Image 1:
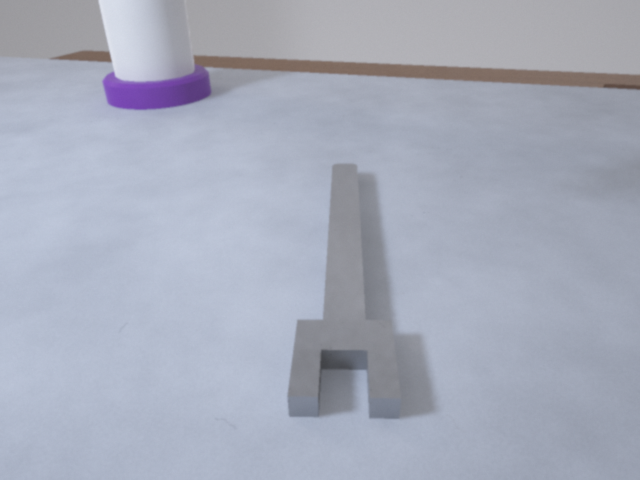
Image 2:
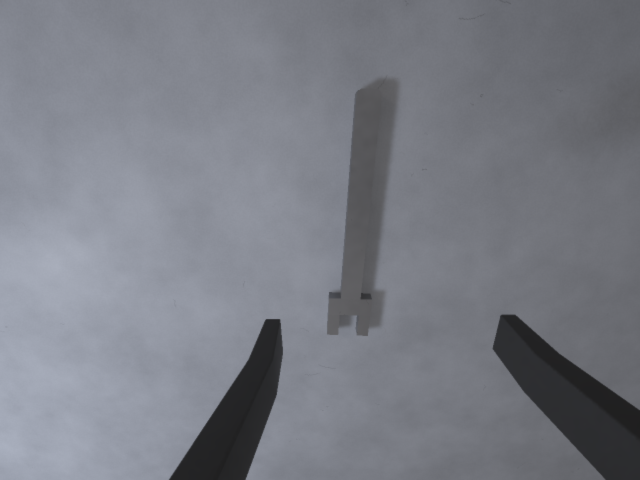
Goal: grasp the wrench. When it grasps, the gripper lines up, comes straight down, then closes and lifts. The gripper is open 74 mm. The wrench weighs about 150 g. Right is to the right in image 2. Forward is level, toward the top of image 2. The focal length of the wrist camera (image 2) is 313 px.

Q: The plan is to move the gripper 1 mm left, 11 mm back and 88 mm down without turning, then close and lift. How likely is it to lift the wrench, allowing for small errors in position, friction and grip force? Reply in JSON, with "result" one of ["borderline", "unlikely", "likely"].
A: {"result": "unlikely"}

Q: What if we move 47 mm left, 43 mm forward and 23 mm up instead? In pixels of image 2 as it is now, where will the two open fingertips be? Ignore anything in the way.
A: (50, 251) and (381, 244)

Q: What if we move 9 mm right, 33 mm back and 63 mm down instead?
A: (311, 309) and (441, 306)
